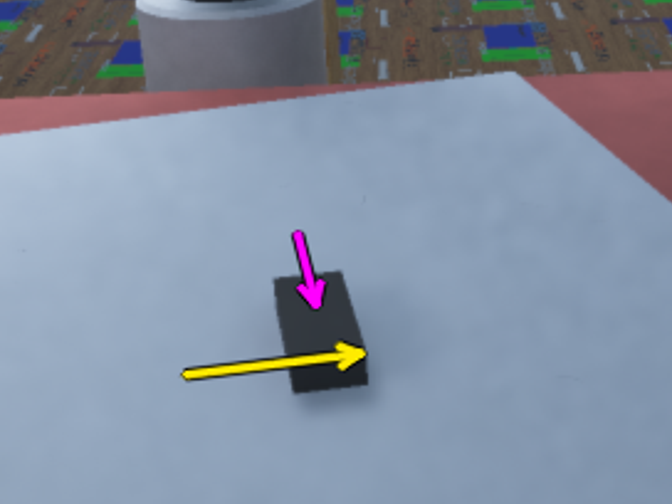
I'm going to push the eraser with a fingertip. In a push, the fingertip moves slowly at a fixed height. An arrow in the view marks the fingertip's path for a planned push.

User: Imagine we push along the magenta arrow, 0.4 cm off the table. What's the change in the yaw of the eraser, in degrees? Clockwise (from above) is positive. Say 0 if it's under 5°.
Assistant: 0
